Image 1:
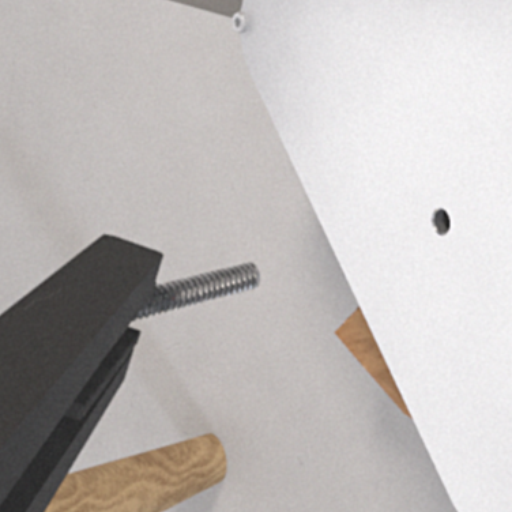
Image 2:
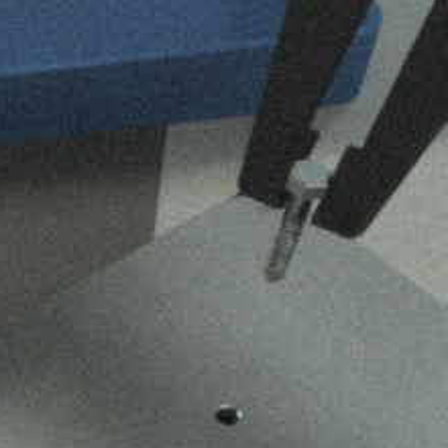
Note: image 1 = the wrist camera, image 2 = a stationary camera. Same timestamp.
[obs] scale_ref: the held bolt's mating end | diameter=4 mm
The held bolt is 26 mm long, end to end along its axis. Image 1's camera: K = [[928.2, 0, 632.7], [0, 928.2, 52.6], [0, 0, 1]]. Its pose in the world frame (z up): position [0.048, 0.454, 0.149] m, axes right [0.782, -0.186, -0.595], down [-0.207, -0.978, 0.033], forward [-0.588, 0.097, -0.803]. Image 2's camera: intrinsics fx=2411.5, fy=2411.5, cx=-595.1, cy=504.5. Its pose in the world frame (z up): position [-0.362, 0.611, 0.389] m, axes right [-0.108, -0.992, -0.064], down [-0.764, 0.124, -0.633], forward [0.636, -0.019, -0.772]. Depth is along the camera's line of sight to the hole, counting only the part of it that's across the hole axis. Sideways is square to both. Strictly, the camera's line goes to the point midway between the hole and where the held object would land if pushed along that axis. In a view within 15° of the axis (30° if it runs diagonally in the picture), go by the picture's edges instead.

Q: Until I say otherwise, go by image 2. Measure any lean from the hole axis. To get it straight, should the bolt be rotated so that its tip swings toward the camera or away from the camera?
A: Toward the camera
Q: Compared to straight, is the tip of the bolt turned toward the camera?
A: No
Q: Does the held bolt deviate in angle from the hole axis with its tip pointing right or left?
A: Left
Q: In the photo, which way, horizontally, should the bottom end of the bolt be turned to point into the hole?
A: Right
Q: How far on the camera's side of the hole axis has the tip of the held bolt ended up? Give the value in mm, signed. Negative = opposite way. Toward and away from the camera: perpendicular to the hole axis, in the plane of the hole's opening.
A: -1.6
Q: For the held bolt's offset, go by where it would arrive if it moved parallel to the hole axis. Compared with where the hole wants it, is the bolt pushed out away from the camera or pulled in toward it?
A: Pushed out
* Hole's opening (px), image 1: (440, 221)
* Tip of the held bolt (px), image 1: (253, 275)
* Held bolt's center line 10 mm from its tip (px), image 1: (181, 293)
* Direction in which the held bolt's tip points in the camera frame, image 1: [0.65, -0.06, 0.76]
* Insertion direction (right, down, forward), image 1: [0.60, -0.03, 0.80]
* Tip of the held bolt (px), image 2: (272, 275)
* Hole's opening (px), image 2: (227, 415)
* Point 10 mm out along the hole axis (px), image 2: (238, 379)
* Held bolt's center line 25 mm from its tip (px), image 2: (309, 178)
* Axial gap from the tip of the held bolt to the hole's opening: 35.9 mm
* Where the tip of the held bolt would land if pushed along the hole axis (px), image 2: (232, 410)
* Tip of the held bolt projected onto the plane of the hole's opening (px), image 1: (446, 228)
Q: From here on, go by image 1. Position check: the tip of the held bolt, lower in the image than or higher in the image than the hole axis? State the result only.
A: Lower
